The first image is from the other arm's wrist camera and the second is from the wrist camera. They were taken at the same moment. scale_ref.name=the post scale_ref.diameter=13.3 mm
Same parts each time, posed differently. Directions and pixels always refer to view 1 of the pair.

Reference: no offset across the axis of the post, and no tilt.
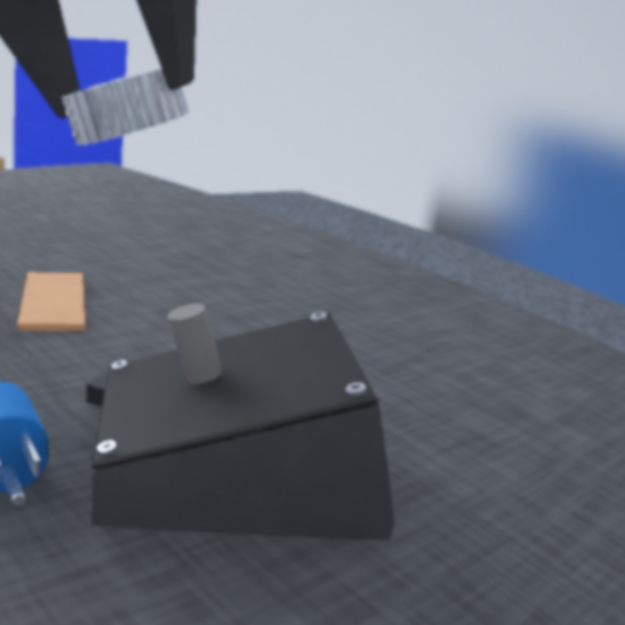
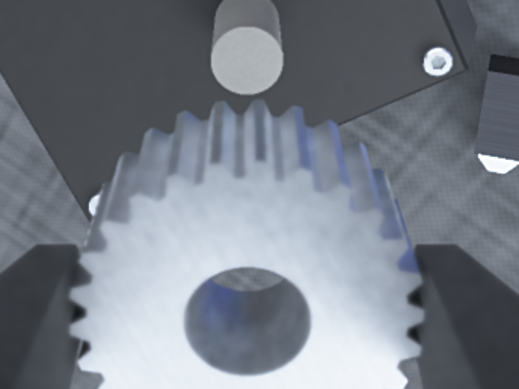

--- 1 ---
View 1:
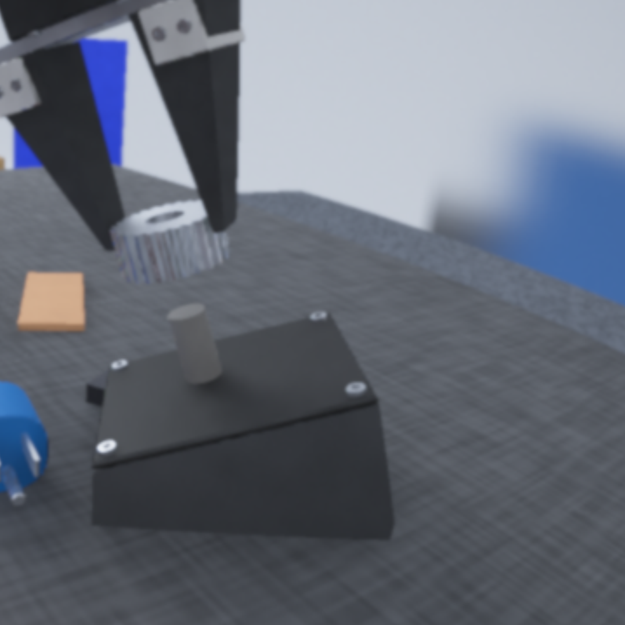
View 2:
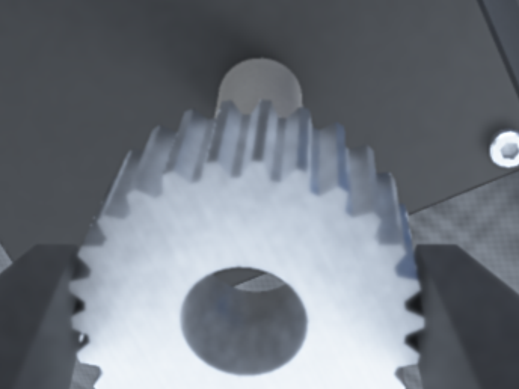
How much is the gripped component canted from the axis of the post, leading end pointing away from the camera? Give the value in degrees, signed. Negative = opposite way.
1
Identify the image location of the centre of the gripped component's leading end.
(175, 262)
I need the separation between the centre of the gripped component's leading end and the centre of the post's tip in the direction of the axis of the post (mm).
17.3 mm
